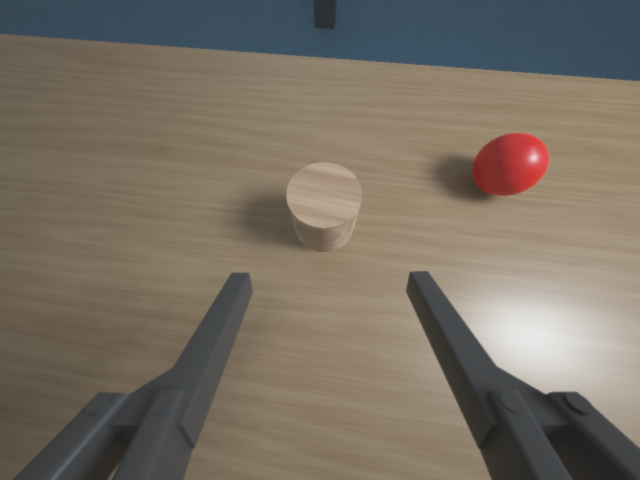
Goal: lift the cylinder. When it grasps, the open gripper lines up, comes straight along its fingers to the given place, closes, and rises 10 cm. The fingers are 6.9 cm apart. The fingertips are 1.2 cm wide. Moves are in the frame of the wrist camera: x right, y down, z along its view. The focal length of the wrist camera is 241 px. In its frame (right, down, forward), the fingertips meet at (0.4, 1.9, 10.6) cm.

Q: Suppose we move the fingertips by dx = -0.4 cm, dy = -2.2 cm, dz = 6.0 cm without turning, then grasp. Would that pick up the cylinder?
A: No.
